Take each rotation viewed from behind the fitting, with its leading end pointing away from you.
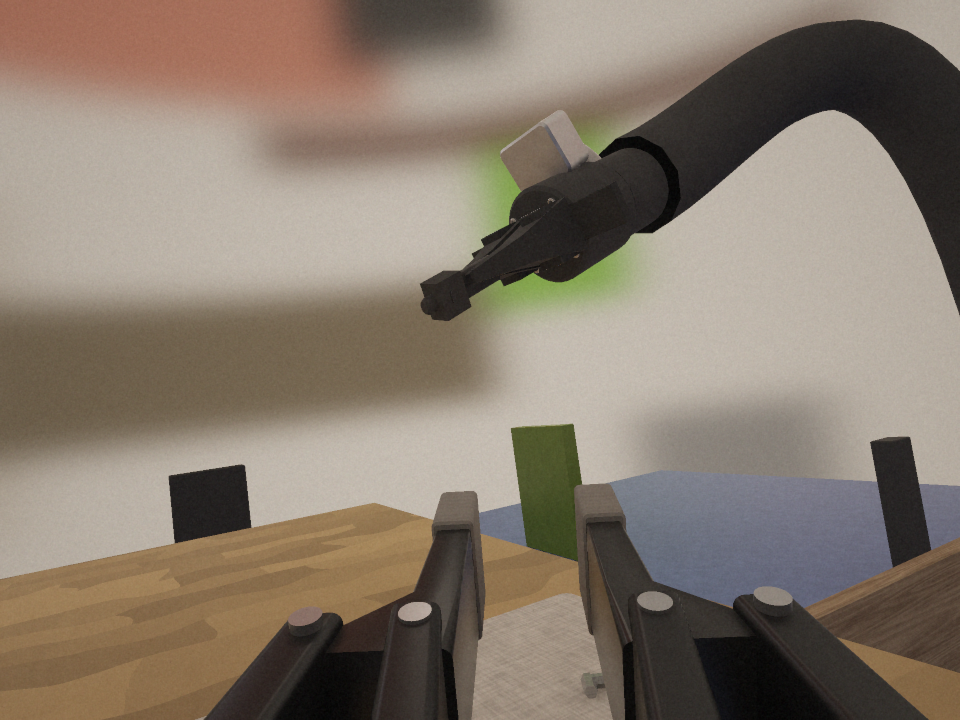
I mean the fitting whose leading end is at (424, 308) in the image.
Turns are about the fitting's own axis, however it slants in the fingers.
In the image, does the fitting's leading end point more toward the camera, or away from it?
toward

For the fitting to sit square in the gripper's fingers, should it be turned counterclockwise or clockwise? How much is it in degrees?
clockwise, 16 deg
